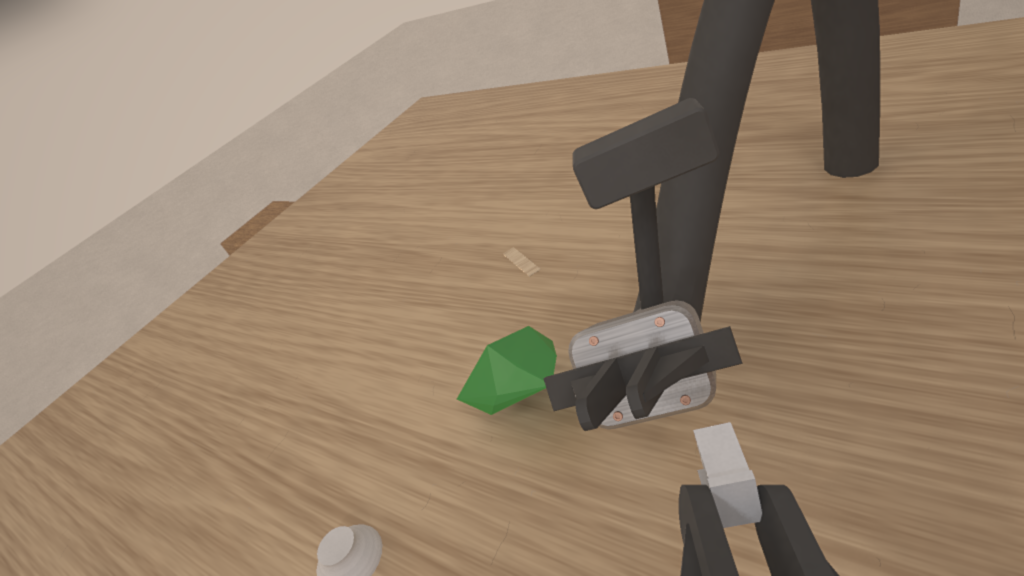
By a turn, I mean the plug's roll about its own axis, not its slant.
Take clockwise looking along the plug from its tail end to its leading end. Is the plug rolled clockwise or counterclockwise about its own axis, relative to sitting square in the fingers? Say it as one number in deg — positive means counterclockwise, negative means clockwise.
17
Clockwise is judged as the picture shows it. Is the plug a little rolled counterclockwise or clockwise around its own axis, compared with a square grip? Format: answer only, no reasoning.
Counterclockwise
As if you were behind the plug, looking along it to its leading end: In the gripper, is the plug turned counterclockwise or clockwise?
Counterclockwise
